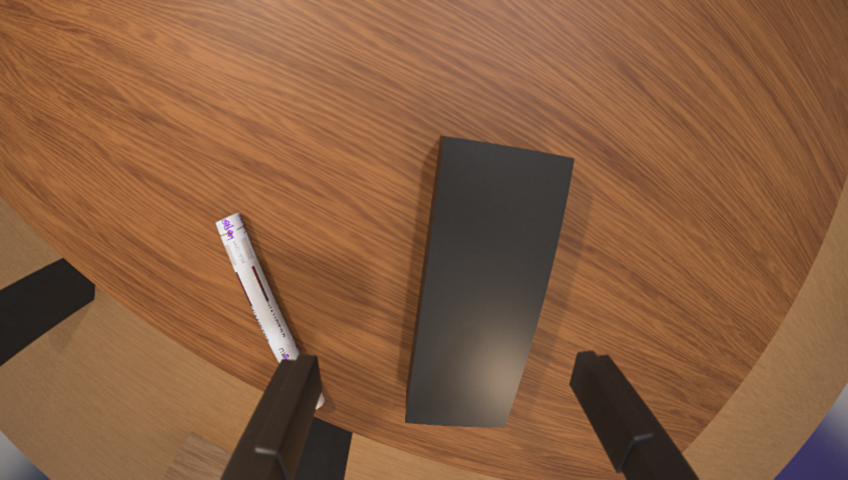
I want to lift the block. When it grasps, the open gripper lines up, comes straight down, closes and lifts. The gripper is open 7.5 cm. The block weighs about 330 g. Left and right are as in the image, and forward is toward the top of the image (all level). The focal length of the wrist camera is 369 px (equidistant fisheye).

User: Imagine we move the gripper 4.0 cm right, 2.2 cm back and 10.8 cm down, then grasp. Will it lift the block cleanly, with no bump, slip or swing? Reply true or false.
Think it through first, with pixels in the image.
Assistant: Open fingertips: (437, 289) and (560, 287)
Their height above the table: 1.0 cm
Way in: a finger hits the block at (428, 318).
Answer: false
